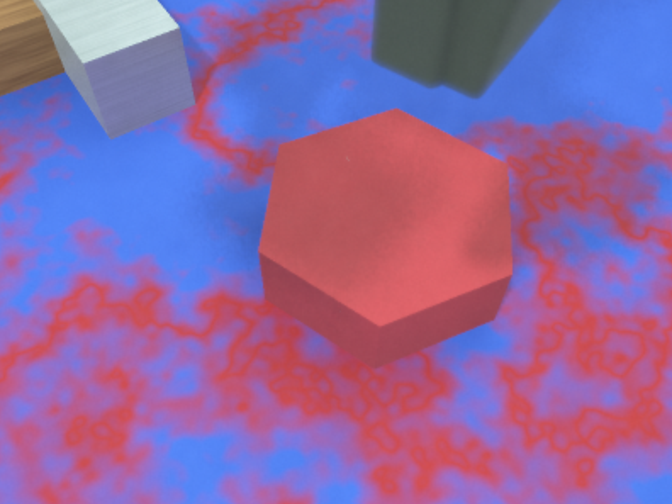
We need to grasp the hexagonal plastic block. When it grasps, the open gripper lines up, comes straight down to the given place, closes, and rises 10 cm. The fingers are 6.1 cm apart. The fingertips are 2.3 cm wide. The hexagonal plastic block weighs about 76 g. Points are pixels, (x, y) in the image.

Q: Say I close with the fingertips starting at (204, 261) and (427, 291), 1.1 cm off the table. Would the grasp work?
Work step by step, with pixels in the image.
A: Way in: a finger hits the hexagonal plastic block at (460, 231).
Answer: No.
